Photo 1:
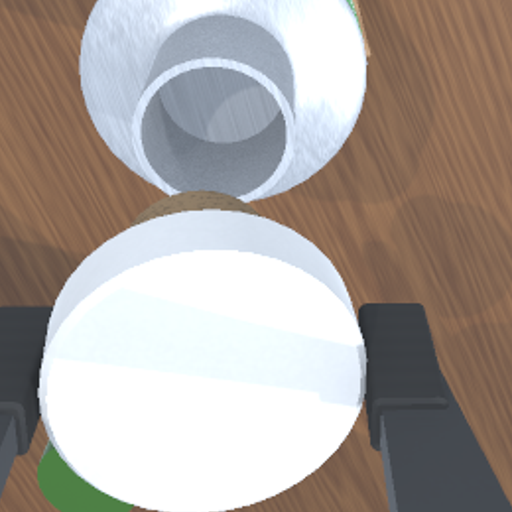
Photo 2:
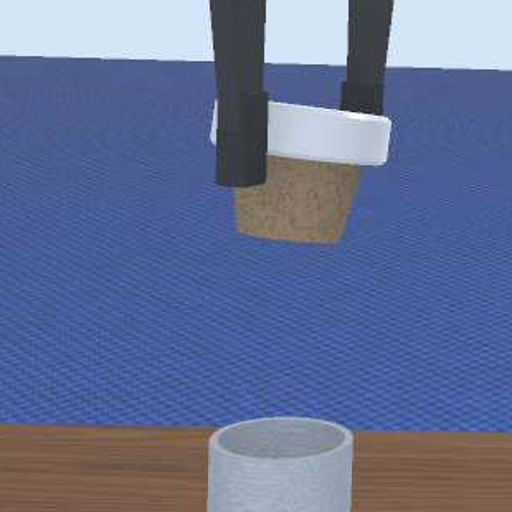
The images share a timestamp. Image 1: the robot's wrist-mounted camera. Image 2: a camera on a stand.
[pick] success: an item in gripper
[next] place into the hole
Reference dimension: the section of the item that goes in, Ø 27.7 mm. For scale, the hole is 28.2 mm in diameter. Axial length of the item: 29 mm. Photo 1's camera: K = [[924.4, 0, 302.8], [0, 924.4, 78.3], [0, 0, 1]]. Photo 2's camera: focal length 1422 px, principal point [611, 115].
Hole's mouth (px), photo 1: [214, 135]
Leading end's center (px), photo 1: [198, 258]
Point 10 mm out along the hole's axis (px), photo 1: [210, 157]
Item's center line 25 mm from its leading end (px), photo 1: [206, 372]
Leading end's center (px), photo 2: [288, 235]
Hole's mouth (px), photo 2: [282, 438]
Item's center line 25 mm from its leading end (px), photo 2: [302, 124]
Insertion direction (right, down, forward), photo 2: [-0.05, 0.99, 0.09]
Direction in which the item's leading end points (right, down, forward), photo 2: [-0.13, 0.99, -0.01]
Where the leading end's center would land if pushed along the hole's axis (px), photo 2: [281, 436]
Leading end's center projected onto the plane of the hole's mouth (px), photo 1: [217, 132]

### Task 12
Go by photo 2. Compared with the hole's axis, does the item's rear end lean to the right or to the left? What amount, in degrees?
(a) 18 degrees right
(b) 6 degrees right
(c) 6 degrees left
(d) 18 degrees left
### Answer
b

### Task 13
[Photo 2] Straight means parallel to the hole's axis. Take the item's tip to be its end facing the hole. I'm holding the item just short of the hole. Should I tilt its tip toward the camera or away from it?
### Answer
Away from the camera.

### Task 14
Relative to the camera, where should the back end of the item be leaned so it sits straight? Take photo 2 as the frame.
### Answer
Toward the camera

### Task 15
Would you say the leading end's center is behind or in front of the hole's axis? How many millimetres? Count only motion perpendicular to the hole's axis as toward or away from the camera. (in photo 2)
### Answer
Behind, 0.9 mm

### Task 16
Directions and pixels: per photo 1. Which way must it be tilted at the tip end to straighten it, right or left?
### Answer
right
